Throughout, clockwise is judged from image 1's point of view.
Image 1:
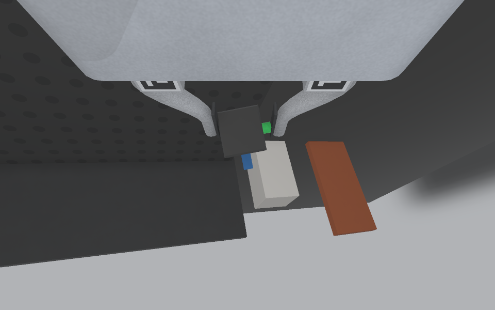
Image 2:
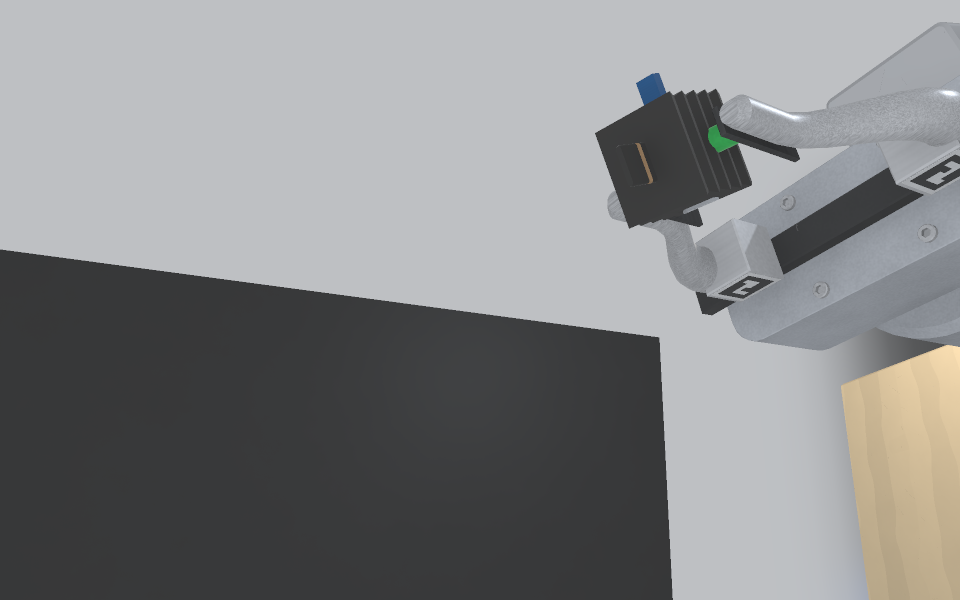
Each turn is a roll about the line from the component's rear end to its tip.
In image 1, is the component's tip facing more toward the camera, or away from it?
away

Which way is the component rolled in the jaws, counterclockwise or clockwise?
counterclockwise
